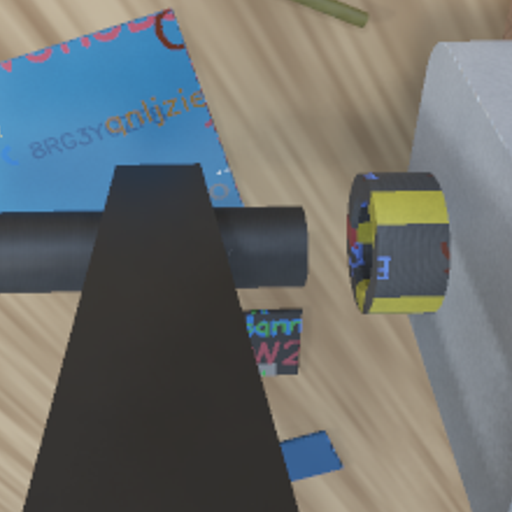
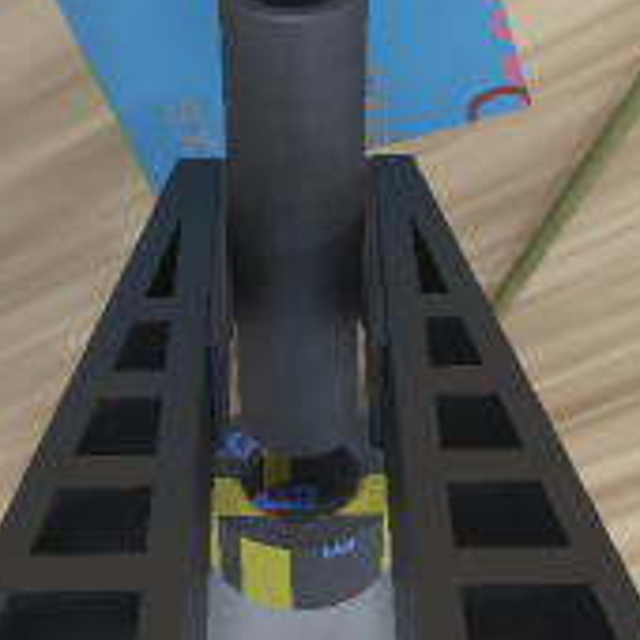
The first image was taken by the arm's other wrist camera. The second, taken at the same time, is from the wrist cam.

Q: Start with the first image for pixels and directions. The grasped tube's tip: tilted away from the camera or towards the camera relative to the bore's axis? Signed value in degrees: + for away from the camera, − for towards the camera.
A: +1

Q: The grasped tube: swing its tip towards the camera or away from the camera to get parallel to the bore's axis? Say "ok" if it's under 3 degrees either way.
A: ok

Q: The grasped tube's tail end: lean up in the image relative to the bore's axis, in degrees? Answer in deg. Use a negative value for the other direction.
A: 0

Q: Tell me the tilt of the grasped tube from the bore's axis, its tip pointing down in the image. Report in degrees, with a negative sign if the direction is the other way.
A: 0
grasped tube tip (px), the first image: (301, 246)
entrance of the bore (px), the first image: (361, 243)
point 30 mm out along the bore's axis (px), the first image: (199, 246)
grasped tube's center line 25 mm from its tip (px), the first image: (166, 249)
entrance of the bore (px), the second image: (300, 468)
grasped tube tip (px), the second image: (298, 411)
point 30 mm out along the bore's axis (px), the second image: (297, 296)
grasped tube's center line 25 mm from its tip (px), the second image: (296, 260)
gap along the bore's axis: 11.0 mm
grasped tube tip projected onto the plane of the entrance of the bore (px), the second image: (299, 470)
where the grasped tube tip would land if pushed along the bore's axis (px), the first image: (361, 245)
